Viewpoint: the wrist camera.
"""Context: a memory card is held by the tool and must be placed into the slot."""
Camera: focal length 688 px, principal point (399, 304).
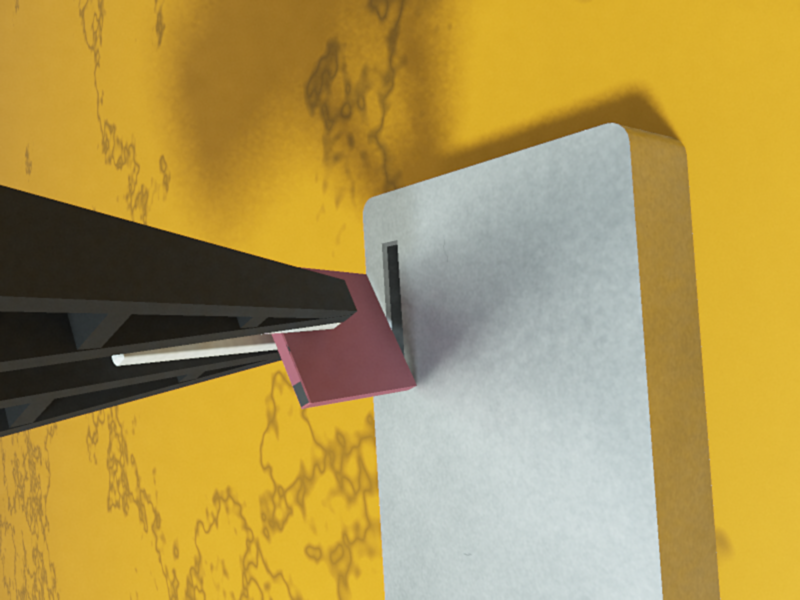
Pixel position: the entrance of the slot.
(393, 310)
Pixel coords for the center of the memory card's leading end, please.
(387, 331)
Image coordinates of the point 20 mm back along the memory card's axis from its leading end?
(324, 332)
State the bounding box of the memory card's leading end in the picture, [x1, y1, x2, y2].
[359, 274, 417, 390]
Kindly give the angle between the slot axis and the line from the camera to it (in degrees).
52
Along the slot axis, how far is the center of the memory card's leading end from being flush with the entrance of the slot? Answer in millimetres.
2 mm
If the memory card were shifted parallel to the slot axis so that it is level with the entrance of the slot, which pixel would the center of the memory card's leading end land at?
(395, 330)
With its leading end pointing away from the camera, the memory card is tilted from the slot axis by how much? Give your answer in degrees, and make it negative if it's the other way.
21
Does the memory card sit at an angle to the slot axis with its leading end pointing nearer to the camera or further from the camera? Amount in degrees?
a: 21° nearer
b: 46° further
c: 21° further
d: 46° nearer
c
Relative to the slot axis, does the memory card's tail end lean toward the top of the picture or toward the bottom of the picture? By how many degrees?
1° up
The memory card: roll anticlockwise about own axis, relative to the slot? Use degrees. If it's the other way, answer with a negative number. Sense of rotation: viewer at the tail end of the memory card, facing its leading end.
25
